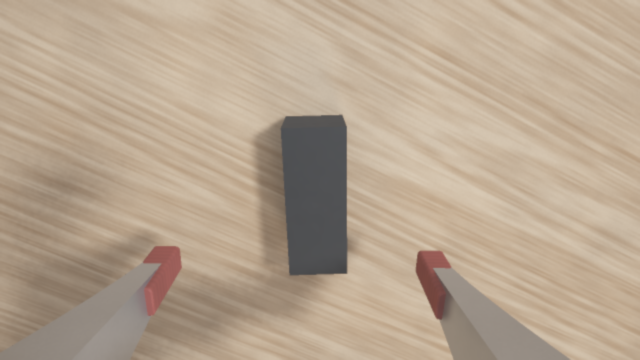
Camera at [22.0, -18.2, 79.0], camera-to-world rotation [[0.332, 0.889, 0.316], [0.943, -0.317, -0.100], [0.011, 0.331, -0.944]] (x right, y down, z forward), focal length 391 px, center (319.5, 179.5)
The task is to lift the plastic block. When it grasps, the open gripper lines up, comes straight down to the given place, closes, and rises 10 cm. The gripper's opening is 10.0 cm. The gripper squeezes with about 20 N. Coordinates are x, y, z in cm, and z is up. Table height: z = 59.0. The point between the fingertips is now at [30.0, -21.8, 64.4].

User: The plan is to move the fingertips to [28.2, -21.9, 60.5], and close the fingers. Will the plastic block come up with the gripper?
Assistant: Yes

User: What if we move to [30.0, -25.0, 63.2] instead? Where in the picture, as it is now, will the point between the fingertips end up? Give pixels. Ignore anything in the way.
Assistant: [234, 267]

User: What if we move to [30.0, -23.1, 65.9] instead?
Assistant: [267, 288]

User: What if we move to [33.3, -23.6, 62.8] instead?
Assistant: [290, 308]

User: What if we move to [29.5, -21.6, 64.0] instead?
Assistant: [299, 244]

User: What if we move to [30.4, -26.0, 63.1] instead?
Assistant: [220, 279]

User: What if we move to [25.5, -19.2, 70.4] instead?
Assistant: [326, 204]

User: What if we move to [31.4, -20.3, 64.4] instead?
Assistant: [343, 277]
